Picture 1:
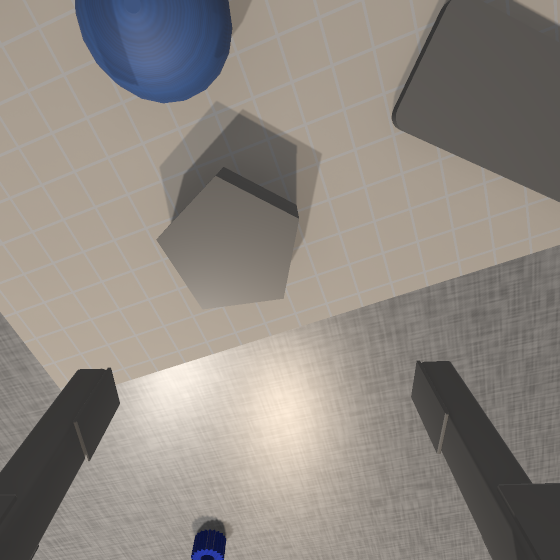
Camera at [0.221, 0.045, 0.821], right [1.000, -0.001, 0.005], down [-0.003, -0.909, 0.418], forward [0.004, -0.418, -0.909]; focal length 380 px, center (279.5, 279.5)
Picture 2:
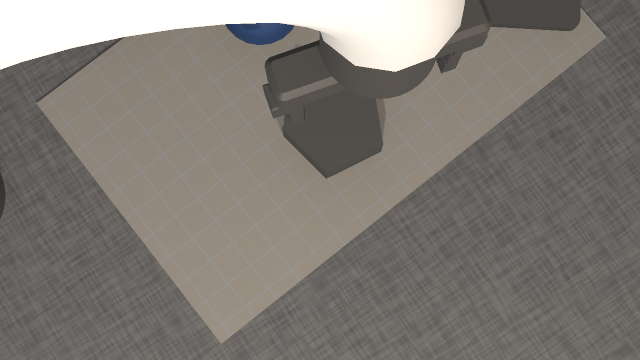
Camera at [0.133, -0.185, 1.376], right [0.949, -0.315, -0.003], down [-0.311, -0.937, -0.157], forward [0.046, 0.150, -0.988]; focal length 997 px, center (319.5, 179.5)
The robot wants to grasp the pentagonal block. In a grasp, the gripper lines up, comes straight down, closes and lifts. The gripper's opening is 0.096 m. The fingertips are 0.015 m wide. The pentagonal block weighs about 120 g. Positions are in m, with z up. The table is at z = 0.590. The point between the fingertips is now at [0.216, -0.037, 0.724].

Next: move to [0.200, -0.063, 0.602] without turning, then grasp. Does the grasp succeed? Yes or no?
Yes

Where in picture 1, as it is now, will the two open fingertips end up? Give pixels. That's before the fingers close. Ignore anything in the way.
[171, 290] and [321, 287]

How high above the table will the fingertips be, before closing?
0.012 m

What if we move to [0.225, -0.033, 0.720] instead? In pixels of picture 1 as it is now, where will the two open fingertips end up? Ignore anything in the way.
[145, 369] and [439, 363]

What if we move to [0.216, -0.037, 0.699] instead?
[140, 342] and [392, 337]

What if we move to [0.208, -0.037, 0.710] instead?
[108, 360] and [378, 354]

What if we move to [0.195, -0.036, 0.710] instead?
[70, 358] and [341, 352]
